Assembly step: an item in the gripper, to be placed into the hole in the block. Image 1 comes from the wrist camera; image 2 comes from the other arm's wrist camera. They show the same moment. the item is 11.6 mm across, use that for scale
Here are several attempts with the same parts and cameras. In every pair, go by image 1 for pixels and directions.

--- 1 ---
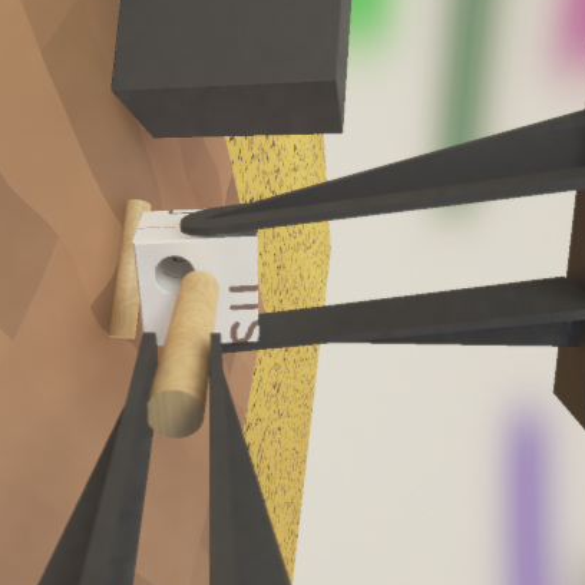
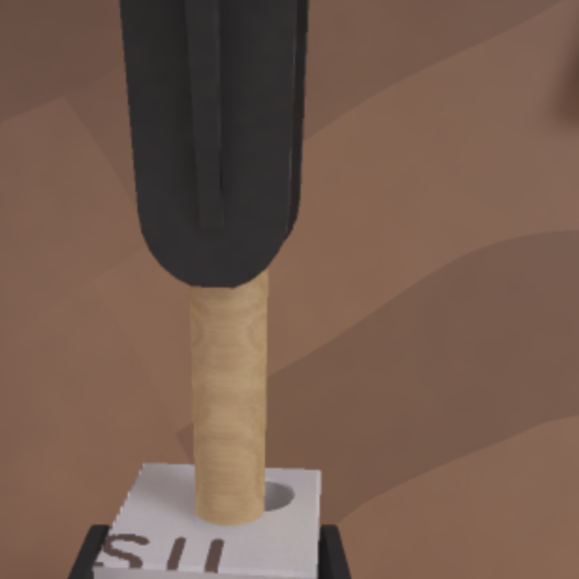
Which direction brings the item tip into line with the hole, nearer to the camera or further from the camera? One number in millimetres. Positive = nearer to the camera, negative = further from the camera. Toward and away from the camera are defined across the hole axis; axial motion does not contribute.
3
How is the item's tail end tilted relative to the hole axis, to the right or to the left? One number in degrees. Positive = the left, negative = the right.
3.6
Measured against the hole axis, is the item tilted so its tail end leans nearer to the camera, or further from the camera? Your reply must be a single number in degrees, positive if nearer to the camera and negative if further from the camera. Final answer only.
-0.4

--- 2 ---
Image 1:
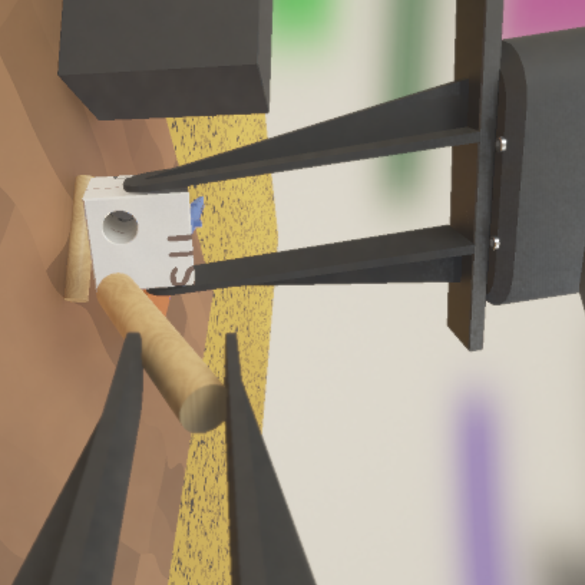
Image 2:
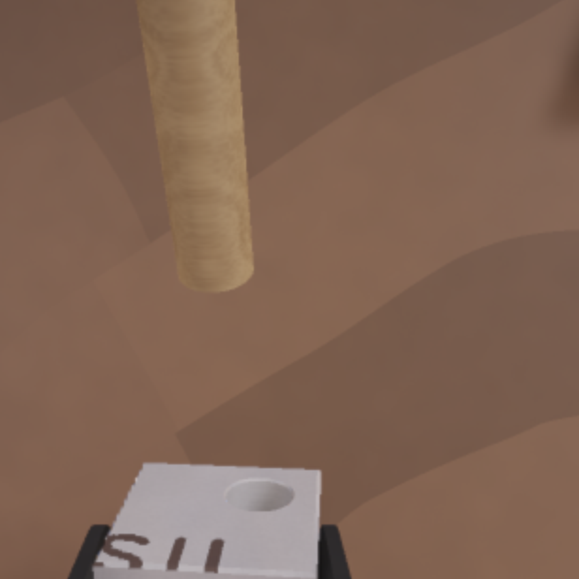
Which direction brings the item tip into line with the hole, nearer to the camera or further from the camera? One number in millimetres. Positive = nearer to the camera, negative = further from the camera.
7
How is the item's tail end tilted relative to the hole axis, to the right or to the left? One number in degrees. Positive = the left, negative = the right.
-19.5

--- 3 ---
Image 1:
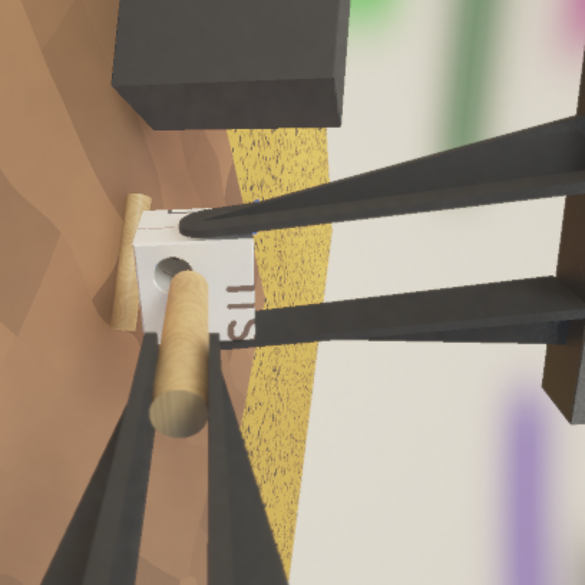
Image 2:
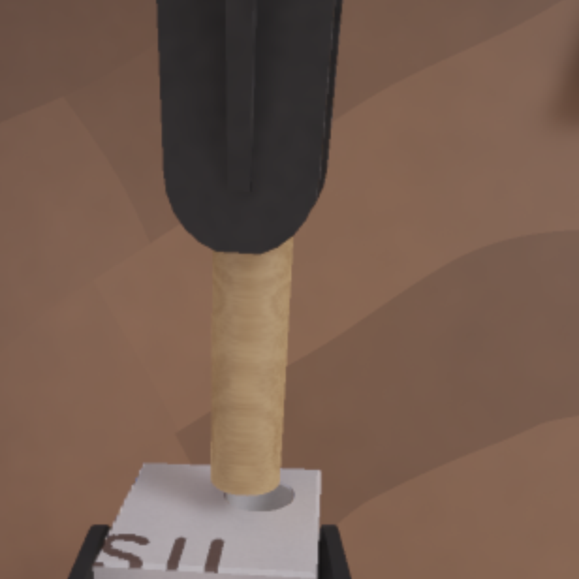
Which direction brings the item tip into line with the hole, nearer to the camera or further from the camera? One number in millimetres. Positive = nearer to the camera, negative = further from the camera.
1
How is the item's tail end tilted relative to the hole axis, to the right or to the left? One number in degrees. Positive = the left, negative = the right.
0.1
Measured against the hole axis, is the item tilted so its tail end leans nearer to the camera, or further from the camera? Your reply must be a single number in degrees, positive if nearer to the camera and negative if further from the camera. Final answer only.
2.0

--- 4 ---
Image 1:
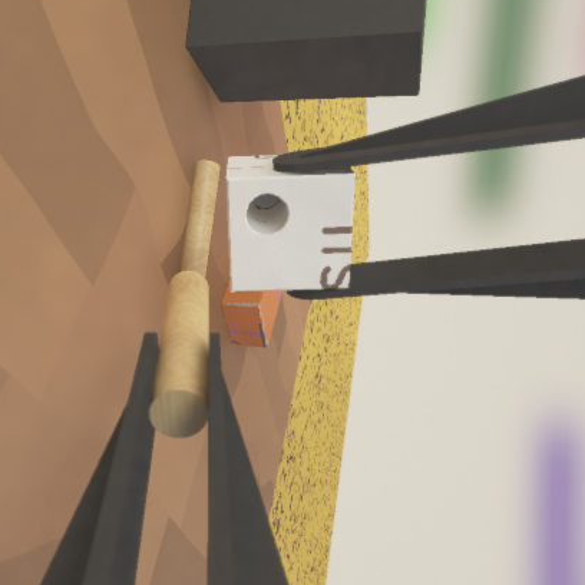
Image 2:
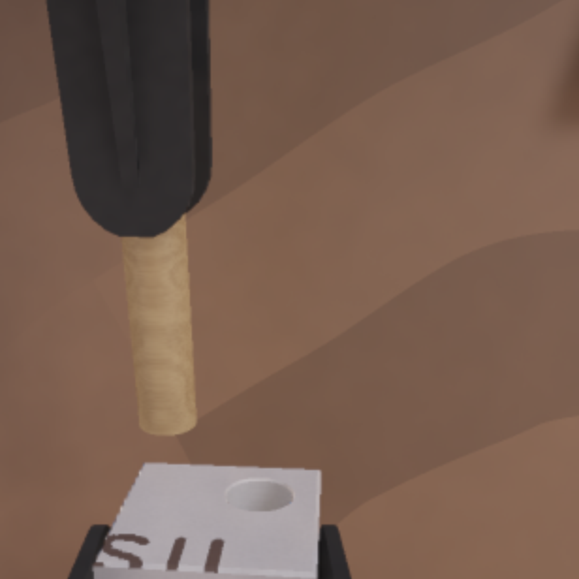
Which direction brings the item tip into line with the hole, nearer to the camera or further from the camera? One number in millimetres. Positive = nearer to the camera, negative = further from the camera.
23
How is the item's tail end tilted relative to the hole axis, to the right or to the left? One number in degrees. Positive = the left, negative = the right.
-3.0
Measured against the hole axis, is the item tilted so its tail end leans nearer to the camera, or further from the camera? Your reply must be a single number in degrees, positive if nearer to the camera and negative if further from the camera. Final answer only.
-0.1

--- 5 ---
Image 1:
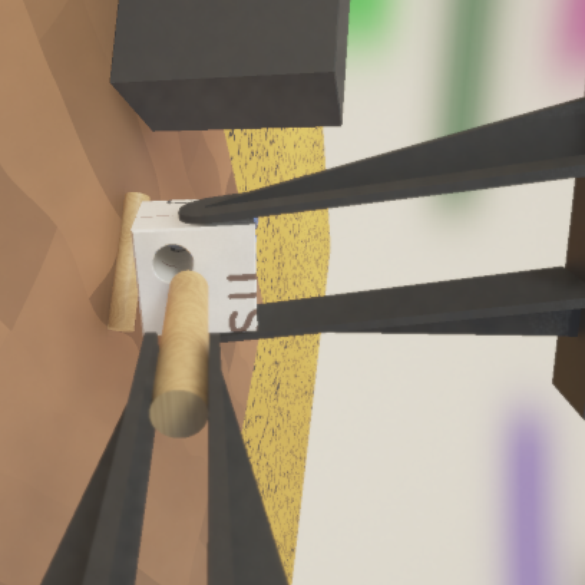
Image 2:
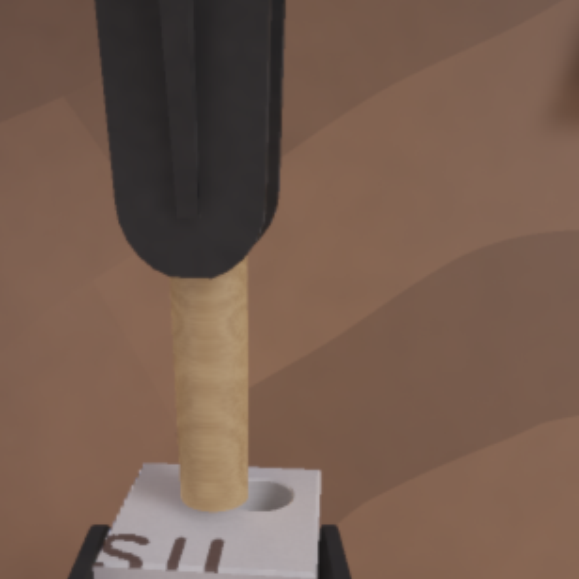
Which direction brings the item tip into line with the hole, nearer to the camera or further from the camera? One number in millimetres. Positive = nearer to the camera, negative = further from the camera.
6
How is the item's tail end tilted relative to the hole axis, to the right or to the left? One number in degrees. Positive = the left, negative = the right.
0.0
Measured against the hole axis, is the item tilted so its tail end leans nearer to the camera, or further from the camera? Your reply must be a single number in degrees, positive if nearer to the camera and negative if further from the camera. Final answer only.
0.0
